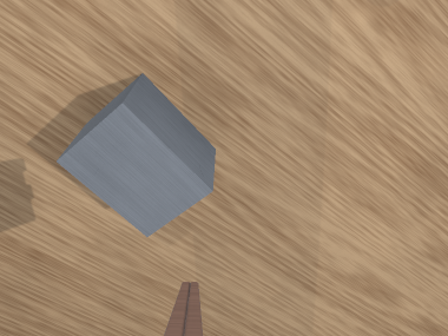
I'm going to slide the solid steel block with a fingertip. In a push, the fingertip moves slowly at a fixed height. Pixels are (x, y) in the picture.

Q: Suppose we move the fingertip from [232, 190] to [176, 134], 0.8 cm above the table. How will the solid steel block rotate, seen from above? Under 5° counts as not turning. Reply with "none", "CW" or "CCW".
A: CCW
